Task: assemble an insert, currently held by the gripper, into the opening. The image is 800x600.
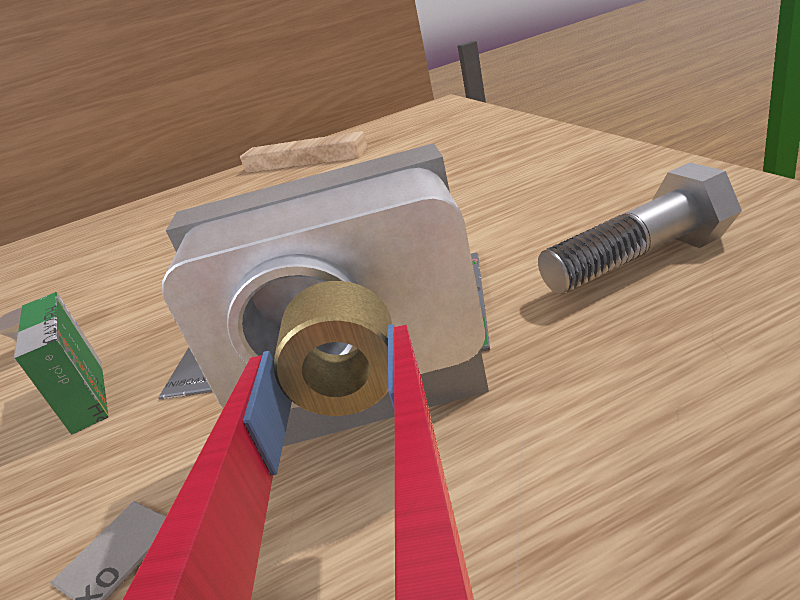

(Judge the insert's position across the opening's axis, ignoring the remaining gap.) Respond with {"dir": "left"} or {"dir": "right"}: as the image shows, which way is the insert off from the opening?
{"dir": "right"}
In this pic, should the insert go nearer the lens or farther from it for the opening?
Farther
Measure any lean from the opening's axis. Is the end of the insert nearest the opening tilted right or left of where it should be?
right
